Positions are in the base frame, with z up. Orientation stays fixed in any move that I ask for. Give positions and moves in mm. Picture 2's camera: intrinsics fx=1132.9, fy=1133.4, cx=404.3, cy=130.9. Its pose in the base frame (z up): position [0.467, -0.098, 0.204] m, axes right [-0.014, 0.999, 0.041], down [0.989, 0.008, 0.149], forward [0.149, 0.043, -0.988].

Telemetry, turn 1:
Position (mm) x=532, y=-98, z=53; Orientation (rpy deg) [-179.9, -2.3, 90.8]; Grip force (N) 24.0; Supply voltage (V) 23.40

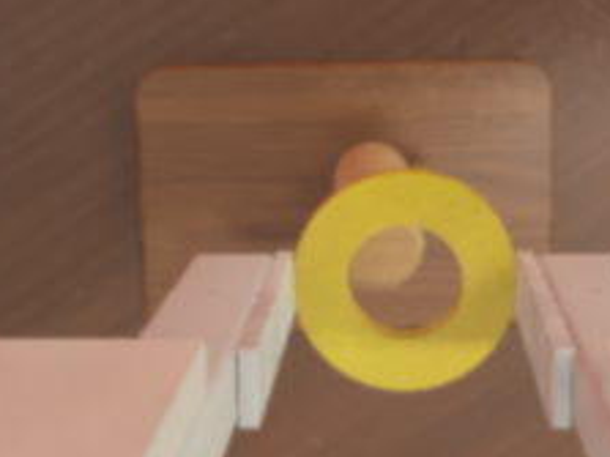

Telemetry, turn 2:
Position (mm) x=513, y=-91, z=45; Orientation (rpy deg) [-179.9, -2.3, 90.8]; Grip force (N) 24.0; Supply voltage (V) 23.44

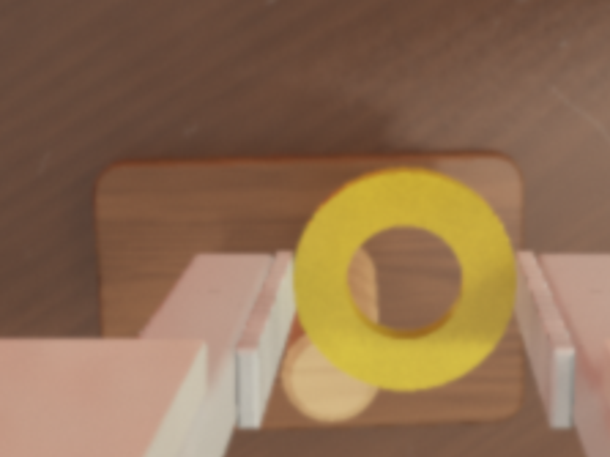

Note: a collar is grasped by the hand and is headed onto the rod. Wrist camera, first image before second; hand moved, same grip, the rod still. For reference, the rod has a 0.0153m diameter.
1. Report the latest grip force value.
24.0 N
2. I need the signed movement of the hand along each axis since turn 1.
x=-19, y=7, z=-8
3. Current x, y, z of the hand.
x=513, y=-91, z=45
